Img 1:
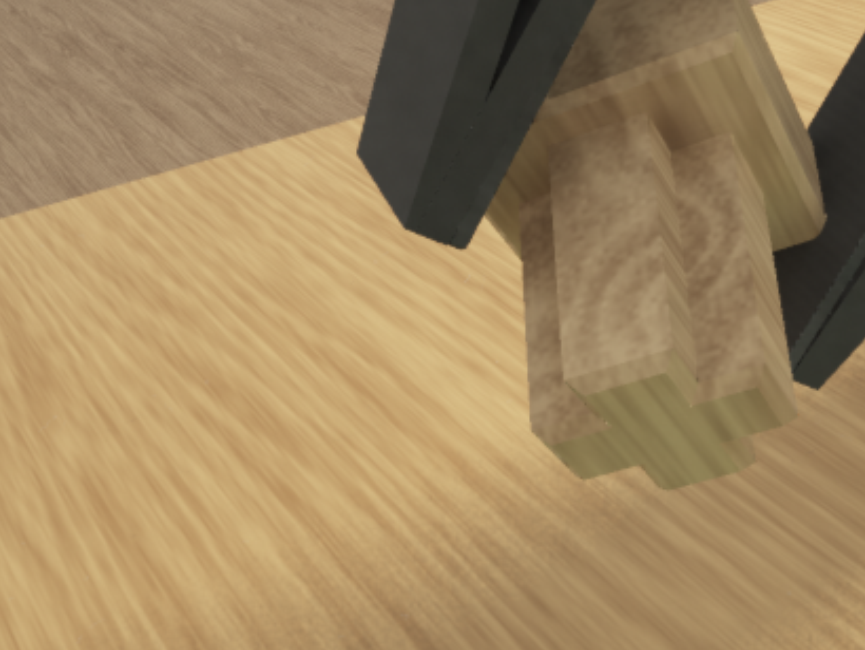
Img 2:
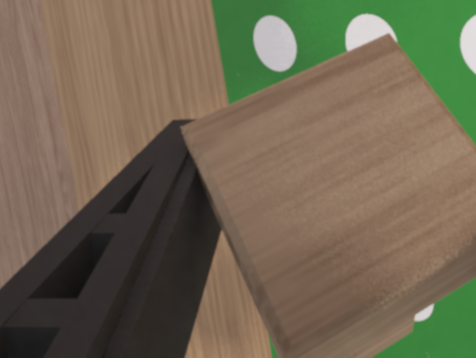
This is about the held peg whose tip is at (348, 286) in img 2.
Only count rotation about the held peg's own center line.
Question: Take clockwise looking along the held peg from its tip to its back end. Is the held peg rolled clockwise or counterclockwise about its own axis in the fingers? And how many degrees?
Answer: 29° clockwise
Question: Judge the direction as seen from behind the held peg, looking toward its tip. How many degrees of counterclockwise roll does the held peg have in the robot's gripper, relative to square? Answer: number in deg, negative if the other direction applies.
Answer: 29
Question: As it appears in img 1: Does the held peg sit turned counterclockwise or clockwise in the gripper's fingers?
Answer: clockwise
